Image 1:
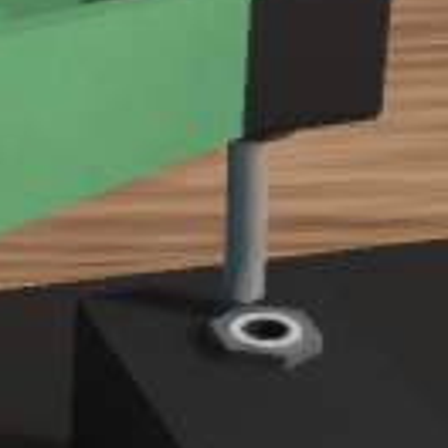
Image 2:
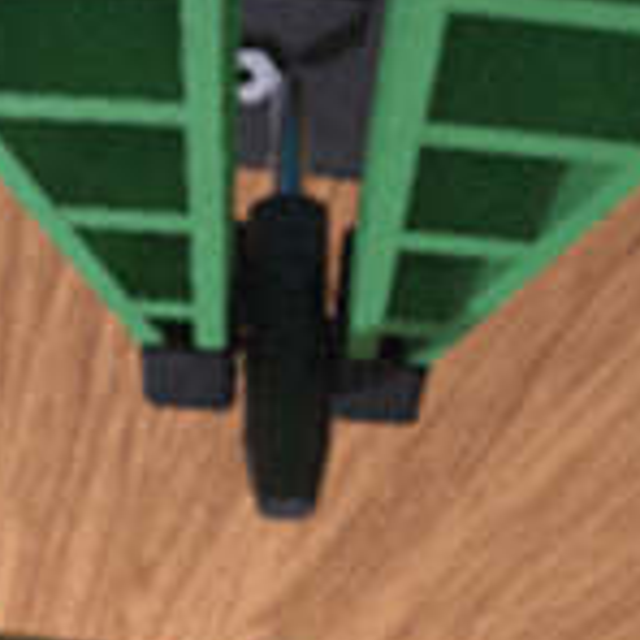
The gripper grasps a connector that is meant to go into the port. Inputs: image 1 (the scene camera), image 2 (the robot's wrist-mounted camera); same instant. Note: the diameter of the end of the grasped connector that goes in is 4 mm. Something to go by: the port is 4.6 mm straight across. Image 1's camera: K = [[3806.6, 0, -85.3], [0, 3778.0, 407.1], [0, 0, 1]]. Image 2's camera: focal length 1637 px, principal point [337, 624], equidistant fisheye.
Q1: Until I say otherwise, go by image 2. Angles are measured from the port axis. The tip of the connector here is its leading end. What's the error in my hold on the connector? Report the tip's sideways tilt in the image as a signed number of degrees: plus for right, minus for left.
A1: -4°

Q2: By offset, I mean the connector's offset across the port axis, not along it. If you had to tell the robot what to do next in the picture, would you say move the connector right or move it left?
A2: I'd say move it left.

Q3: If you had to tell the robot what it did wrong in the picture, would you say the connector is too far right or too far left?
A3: I'd say it's too far right.
